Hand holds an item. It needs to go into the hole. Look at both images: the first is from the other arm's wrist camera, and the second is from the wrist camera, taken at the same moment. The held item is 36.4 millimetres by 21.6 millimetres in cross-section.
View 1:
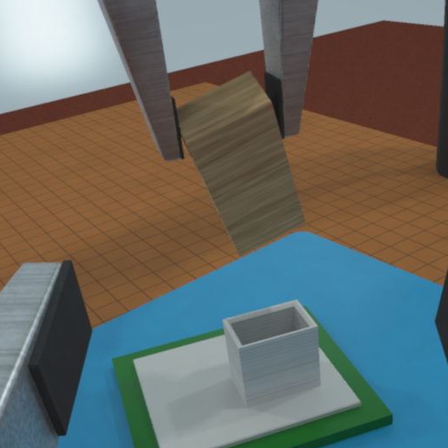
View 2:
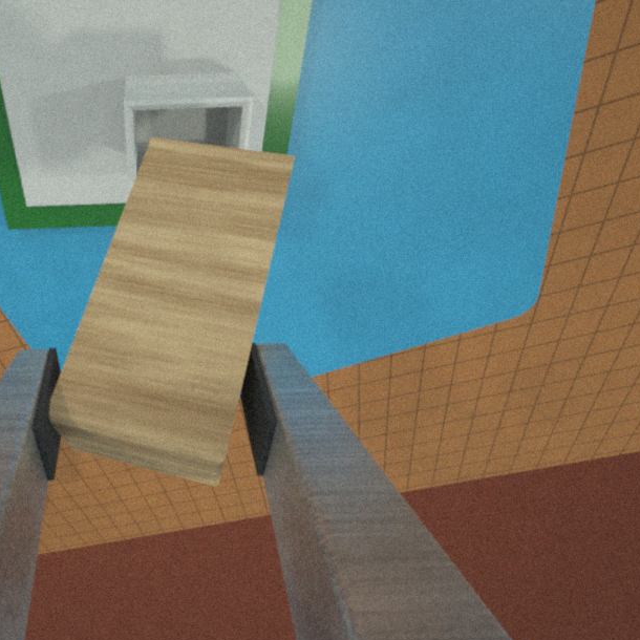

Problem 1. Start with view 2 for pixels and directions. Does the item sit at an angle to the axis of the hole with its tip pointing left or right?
Right
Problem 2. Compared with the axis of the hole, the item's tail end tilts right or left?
Left
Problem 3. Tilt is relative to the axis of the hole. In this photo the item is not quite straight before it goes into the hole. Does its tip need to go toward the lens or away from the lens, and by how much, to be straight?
Away from the lens, 17.5°
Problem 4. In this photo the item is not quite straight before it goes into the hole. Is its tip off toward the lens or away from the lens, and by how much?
Toward the lens, 17.5°
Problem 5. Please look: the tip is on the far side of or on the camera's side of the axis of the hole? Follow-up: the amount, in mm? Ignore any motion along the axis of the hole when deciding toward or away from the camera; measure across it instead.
Camera's side, 5.4 mm
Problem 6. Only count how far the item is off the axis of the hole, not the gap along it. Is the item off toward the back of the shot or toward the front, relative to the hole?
Toward the front
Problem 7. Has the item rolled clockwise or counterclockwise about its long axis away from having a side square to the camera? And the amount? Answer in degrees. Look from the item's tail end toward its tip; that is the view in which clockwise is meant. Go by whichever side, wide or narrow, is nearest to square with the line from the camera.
Counterclockwise, 10.3°
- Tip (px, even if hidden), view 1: (264, 225)
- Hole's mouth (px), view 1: (269, 322)
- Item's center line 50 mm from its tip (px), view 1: (238, 158)
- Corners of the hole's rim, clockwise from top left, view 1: (229, 320), (293, 303), (310, 324), (242, 343)
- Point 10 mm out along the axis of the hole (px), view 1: (267, 307)
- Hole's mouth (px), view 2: (187, 146)
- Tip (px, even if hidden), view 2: (219, 179)
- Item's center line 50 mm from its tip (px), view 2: (172, 335)
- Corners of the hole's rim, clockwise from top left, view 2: (132, 111), (243, 107), (236, 178), (136, 182)
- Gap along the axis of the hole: 53.3 mm
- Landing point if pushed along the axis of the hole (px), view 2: (201, 123)
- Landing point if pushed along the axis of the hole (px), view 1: (273, 313)
